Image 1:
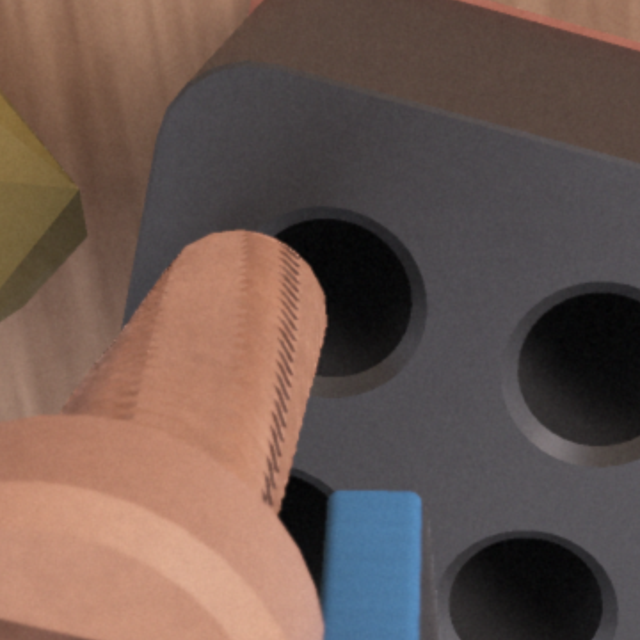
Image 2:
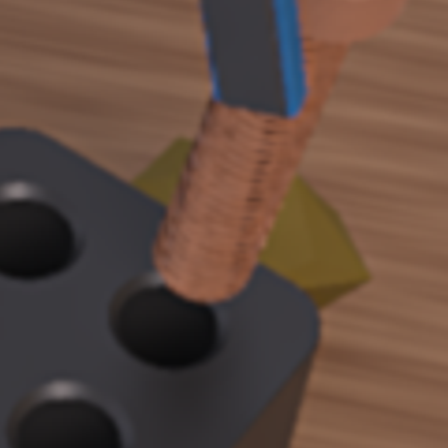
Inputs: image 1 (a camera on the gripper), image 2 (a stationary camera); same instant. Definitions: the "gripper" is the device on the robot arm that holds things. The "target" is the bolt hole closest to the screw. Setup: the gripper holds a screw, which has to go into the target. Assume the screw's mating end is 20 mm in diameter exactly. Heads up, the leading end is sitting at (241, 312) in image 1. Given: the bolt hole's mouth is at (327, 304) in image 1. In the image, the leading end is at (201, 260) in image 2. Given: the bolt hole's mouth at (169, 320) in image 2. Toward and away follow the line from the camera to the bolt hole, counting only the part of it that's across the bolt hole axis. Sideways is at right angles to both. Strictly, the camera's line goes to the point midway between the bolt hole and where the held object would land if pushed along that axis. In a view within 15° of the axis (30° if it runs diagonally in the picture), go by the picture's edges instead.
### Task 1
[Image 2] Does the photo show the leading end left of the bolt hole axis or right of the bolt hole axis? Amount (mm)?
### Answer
right, 3.8 mm
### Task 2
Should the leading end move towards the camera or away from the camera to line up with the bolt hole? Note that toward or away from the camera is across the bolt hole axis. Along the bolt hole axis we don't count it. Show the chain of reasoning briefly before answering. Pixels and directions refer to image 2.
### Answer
Image 2: leading end at (201, 260), bolt hole at (169, 320)
Image 1: leading end at (241, 312), bolt hole at (327, 304)
Let g be the gap along the axis, d the offset away from image 2's camera, and s the offset to the right in image 2
s ≈ 3.8 mm
In image 2 it looks 12.8 mm out along the axis: 0.6 g + 0.8 d = 12.8
In image 1 it looks -8.9 mm across the axis (right is positive): -0.86 d - 0.5 s = -8.9
Solving: g = 10.5 mm, d = 8.1 mm
Final answer: towards
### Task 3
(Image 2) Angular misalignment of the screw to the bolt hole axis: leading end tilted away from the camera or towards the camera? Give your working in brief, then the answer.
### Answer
If it were straight, the screw would be seen about 38° from end-on
It's seen about 34° from end-on
Its tail end leans 38 - 34 = 4° towards the camera, so its leading end points away from the camera
Final answer: away
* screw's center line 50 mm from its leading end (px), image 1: (182, 436)
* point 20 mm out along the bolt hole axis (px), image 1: (306, 362)
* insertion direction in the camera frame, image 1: [0.04, -0.43, 0.90]
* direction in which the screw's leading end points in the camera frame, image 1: [-0.02, -0.33, 0.94]
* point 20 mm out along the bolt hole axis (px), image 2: (182, 259)
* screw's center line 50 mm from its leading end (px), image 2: (259, 119)
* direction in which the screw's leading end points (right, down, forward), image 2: [-0.27, 0.47, 0.84]
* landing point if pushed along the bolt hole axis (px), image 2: (194, 292)
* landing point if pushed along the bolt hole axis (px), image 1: (256, 283)
